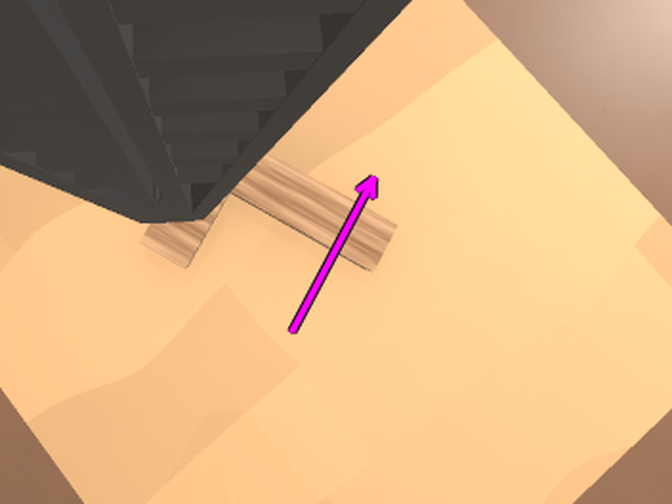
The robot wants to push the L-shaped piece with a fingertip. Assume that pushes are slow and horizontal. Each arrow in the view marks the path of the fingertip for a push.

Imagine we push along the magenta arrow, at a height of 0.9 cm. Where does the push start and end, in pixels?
From [292, 330] to [373, 179]

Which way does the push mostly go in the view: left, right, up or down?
up

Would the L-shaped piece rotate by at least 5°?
Yes
